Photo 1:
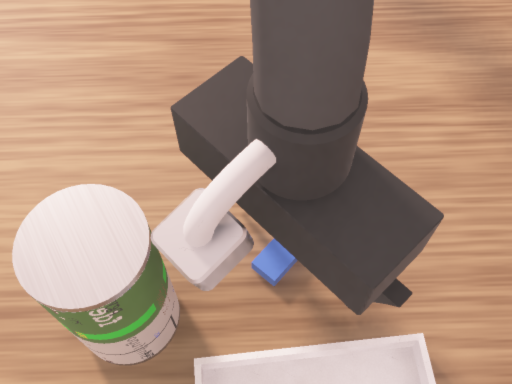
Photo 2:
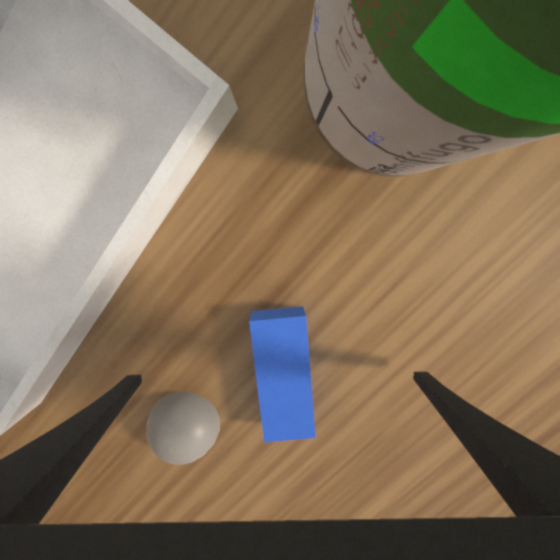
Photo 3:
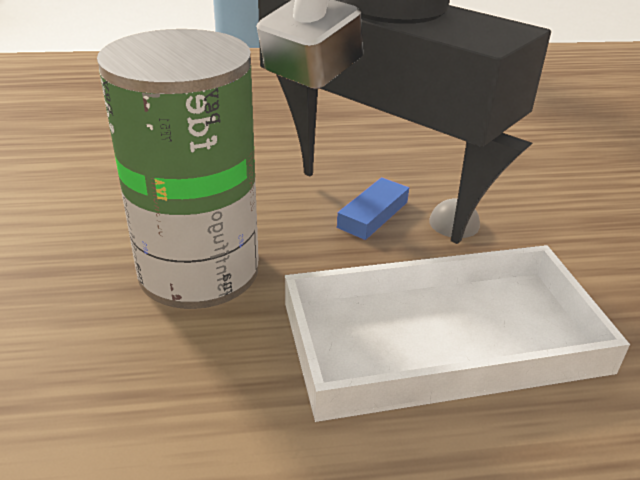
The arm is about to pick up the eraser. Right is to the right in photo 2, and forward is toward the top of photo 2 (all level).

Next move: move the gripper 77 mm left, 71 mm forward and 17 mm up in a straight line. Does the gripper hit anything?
Yes
